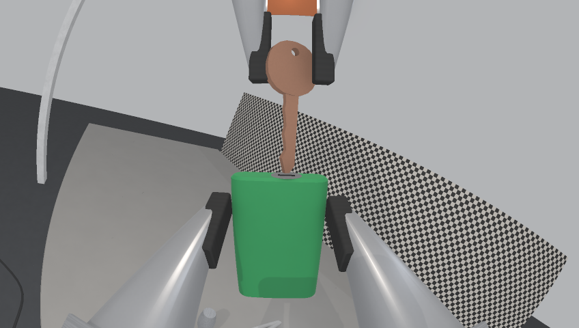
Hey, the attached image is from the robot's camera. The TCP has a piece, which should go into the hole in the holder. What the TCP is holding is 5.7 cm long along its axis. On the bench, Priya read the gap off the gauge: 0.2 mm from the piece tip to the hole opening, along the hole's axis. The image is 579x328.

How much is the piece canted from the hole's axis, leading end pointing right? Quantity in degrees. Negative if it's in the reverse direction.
-1.4
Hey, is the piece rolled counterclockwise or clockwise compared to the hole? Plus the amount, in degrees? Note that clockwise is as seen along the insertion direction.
Can't tell exactly from this view: probably between 3.0° counterclockwise and 33.0° counterclockwise. I'd look again from closer, or from another side.
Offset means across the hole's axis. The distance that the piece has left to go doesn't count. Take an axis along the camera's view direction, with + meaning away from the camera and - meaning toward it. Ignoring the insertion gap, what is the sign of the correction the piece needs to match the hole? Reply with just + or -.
-
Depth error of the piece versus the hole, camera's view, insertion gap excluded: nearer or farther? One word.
farther
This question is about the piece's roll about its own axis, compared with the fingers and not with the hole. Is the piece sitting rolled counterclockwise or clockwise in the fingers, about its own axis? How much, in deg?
Hard to tell from this view: probably between 20.0° counterclockwise and 50.0° counterclockwise. I'd look again from closer, or from another side.
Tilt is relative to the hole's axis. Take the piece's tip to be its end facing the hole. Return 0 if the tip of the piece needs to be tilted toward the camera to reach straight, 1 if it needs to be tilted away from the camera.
1
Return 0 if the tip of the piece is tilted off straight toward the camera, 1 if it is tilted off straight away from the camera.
0
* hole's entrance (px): [286, 175]
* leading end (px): [285, 172]
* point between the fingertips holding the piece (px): [291, 81]
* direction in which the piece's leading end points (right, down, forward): [-0.06, 0.99, 0.12]
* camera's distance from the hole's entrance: 8.7 cm
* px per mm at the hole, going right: 2.5
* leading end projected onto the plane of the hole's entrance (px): [285, 173]
